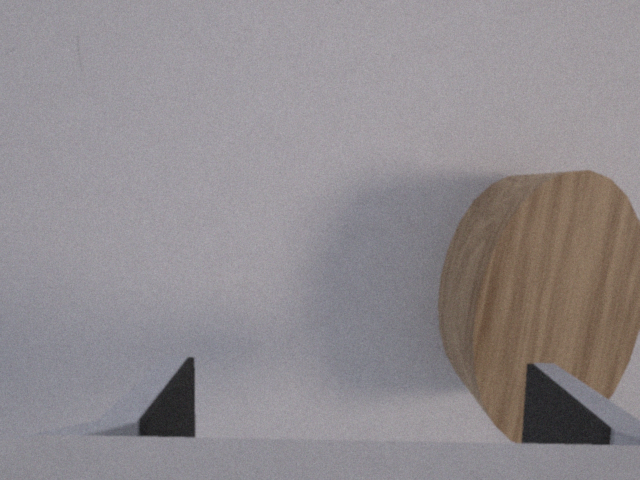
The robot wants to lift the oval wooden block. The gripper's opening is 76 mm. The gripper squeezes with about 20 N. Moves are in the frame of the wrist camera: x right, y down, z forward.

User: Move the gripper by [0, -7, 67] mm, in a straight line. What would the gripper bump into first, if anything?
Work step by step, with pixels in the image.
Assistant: Path of the gripper's tip: [359, 401] to [344, 320]
Height above the table: 53 mm to -15 mm
After 16 mm, a finger hits the oval wooden block at [499, 412].
Answer: The oval wooden block
